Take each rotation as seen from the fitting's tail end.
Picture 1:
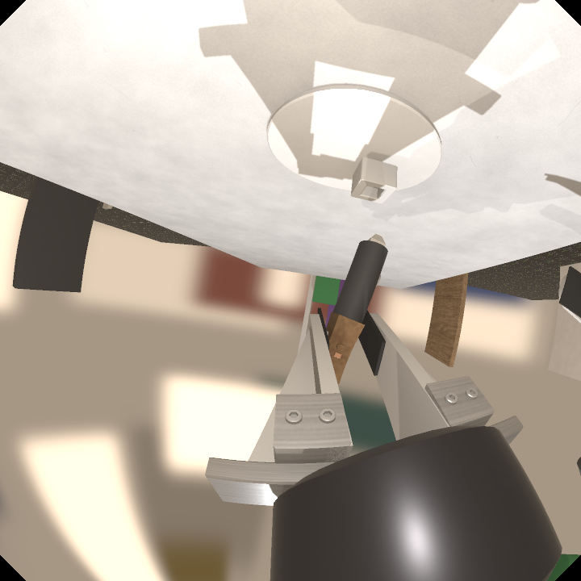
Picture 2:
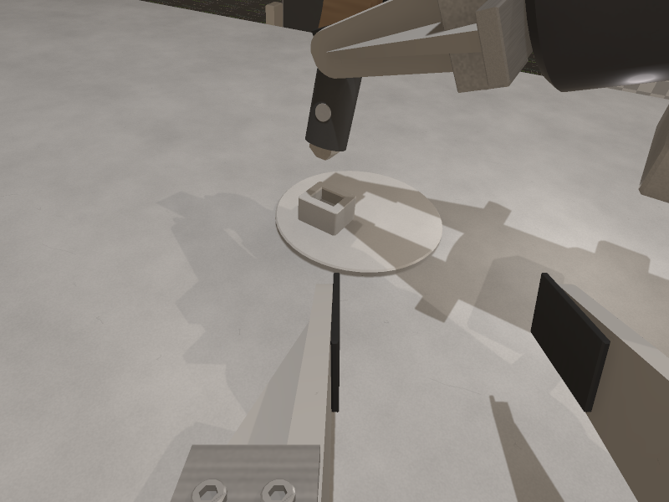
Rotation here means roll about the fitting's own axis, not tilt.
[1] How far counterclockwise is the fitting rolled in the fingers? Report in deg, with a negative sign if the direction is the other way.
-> 1
